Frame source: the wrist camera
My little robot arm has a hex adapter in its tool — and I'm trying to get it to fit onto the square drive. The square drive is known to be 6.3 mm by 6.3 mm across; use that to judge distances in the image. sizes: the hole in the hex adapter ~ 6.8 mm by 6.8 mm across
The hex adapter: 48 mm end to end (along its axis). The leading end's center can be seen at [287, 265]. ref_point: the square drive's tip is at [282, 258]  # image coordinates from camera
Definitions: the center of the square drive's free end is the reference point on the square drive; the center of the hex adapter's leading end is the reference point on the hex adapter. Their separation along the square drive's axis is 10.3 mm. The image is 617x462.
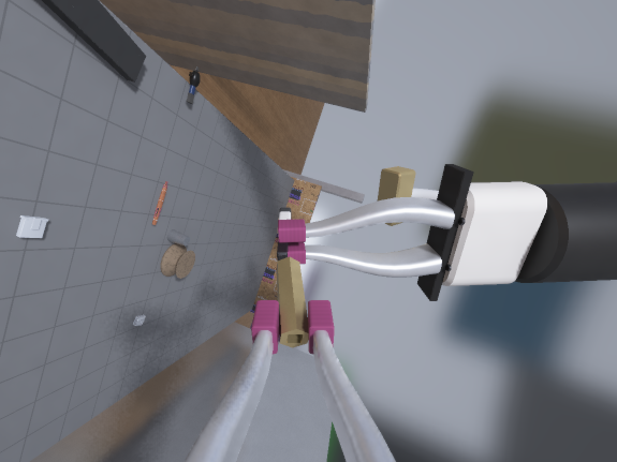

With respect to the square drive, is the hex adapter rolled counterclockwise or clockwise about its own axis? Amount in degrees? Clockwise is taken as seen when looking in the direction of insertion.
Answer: clockwise, 8 degrees
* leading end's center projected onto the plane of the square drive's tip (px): [288, 256]
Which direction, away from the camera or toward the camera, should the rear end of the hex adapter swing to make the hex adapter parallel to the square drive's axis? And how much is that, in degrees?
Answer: toward, 11 degrees
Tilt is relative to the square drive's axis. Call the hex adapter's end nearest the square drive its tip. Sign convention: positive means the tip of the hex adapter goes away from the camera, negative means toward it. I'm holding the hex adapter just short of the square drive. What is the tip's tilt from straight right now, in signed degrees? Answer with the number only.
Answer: -11
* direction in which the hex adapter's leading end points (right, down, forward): [-0.08, -0.62, 0.78]
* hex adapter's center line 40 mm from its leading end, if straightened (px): [286, 313]
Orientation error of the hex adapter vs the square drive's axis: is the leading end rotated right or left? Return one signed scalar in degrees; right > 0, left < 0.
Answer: -5
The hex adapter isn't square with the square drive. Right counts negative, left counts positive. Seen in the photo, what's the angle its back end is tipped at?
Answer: -5°
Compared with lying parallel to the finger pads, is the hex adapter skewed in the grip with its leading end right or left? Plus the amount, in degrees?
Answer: left, 5 degrees
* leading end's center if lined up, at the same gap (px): [281, 267]
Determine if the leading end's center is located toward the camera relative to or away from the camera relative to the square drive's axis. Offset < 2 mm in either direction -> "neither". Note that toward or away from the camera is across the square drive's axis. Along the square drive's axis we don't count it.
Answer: neither
